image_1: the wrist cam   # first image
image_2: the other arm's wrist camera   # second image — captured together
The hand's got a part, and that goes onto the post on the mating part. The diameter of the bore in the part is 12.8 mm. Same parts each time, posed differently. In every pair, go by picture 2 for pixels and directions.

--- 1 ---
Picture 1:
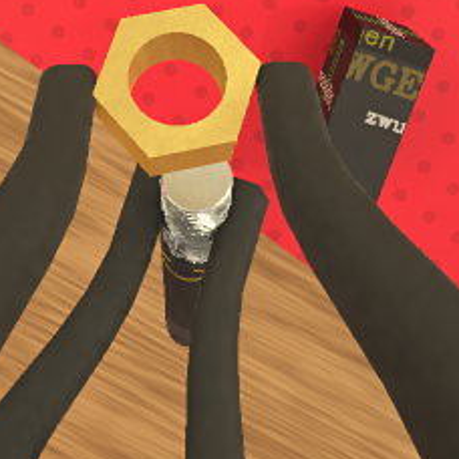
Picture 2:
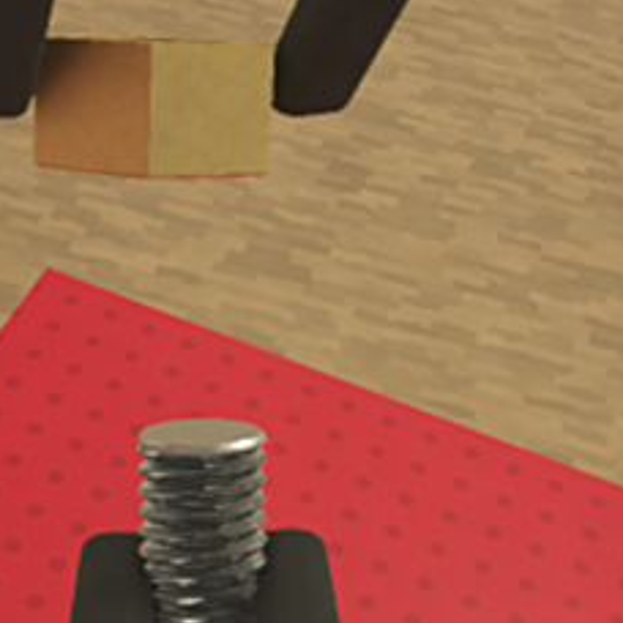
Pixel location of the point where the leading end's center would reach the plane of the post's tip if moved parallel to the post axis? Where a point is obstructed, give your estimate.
(159, 429)
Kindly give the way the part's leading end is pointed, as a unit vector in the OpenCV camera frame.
[-0.04, 0.93, 0.36]
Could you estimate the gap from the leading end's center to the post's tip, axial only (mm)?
23 mm

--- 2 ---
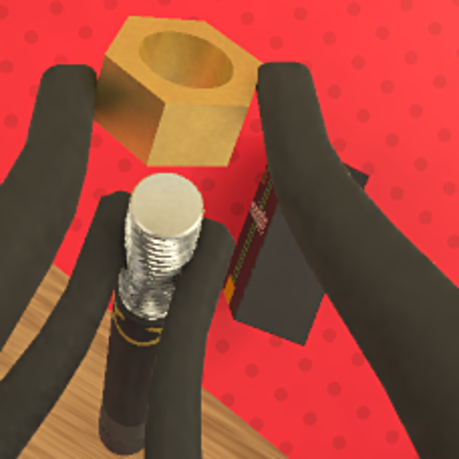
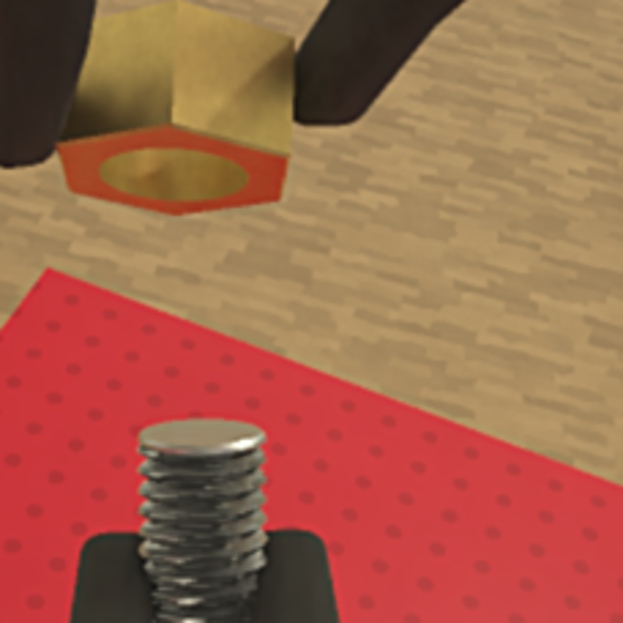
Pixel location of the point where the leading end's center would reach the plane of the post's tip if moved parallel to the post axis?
(179, 432)
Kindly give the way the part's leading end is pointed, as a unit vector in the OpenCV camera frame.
[-0.04, 0.99, -0.10]
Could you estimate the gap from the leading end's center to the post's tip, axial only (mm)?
22 mm

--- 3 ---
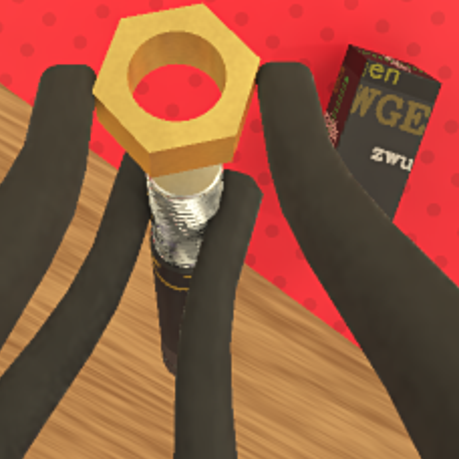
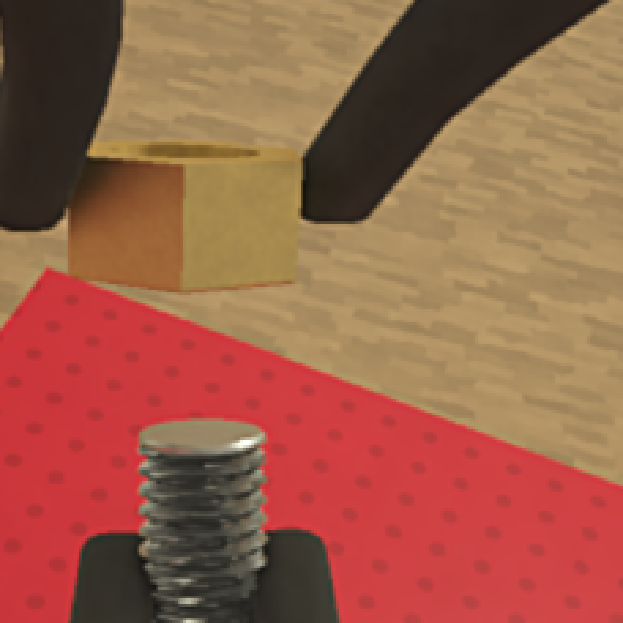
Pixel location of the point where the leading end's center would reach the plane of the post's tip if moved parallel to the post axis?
(186, 428)
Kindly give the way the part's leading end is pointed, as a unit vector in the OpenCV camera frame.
[-0.03, 0.94, 0.35]
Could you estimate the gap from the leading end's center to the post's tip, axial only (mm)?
14 mm

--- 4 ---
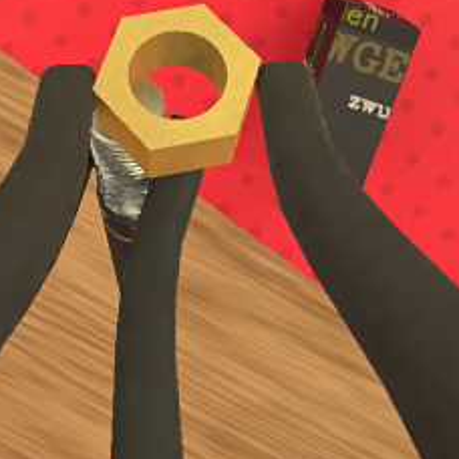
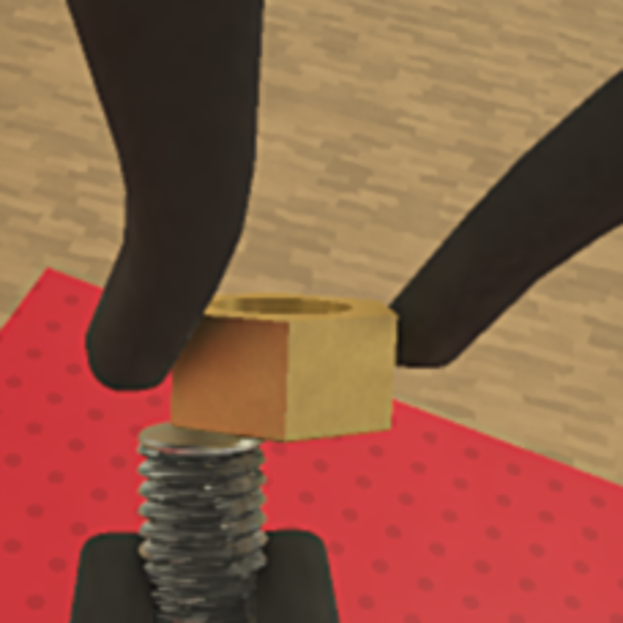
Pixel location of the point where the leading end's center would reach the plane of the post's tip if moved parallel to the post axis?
(277, 426)
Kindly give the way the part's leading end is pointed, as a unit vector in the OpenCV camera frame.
[-0.02, 0.96, 0.27]
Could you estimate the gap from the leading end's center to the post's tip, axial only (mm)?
1 mm

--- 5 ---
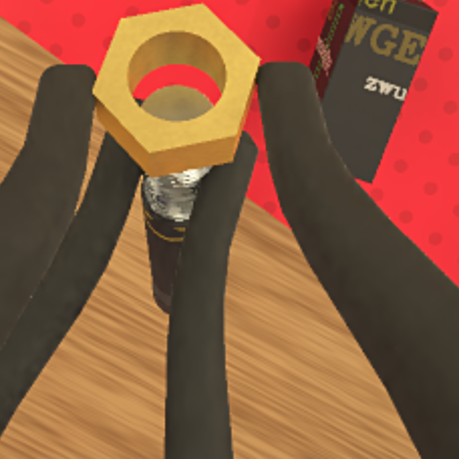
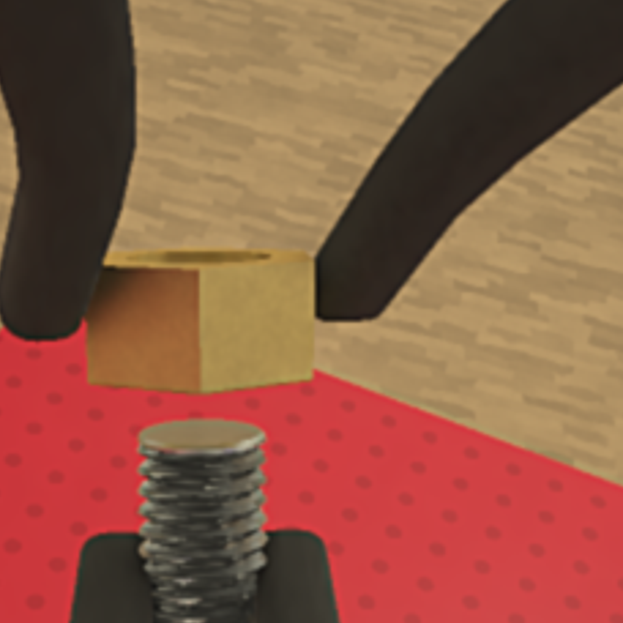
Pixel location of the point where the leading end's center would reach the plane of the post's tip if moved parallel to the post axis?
(201, 431)
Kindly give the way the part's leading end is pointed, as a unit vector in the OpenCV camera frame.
[0.01, 0.96, 0.27]
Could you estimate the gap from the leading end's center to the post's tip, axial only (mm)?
5 mm

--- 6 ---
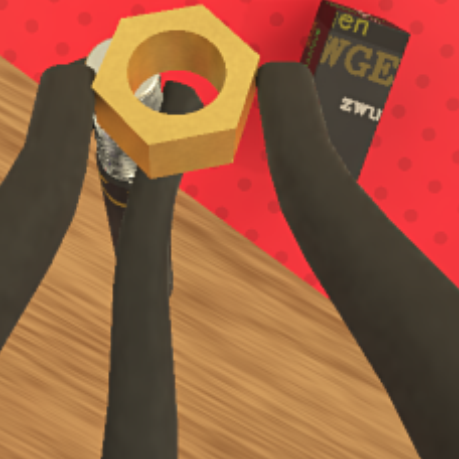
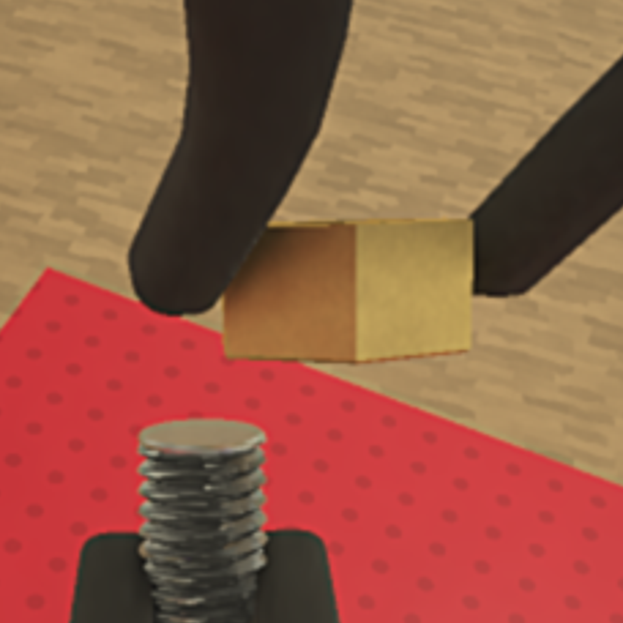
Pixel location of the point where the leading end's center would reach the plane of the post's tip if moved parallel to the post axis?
(338, 451)
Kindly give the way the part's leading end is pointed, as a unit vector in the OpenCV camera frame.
[0.03, 0.97, 0.23]
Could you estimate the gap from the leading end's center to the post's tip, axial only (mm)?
9 mm
